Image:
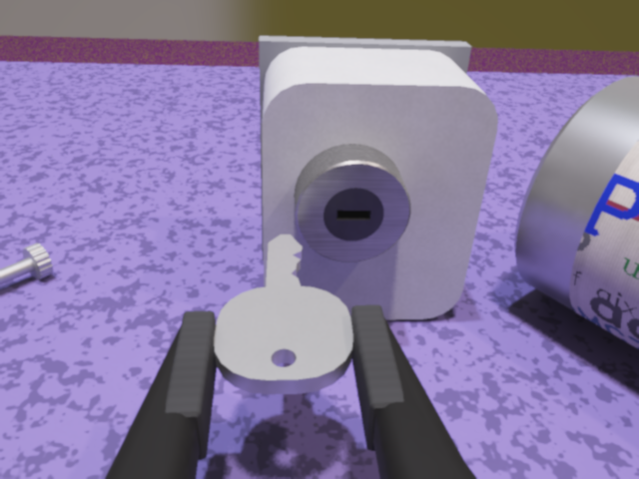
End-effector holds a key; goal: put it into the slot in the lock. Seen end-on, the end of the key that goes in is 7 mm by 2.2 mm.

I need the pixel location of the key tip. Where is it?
(285, 238)
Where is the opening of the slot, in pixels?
(353, 215)
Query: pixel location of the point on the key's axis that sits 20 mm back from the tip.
(284, 298)
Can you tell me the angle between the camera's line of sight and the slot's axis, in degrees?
30
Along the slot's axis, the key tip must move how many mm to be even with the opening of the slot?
2 mm
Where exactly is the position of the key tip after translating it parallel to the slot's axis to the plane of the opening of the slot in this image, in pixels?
(285, 234)
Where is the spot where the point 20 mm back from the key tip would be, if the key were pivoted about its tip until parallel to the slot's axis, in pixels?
(287, 296)
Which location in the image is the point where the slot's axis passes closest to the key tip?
(354, 219)
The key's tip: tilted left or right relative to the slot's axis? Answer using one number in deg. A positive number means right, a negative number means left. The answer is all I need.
1
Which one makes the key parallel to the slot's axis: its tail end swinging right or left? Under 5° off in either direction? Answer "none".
none
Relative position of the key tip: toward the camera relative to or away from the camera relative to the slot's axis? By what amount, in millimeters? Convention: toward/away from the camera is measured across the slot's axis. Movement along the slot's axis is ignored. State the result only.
3 mm away
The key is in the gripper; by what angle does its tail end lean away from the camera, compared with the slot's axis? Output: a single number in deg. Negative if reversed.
1
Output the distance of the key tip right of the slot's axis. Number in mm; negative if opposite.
-15
